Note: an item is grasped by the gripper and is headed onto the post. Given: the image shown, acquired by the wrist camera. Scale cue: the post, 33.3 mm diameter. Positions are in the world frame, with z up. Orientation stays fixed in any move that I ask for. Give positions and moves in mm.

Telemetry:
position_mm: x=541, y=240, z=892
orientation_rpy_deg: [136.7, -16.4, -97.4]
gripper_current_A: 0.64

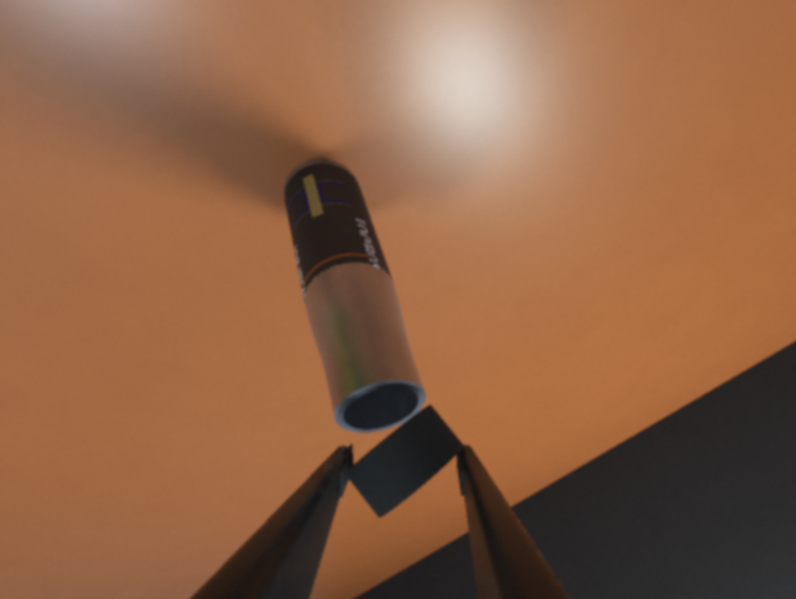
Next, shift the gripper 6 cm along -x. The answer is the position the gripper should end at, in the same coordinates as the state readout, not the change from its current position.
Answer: x=481, y=240, z=892

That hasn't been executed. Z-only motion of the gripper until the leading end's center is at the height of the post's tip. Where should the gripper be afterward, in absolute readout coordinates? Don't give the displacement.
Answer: x=541, y=240, z=880
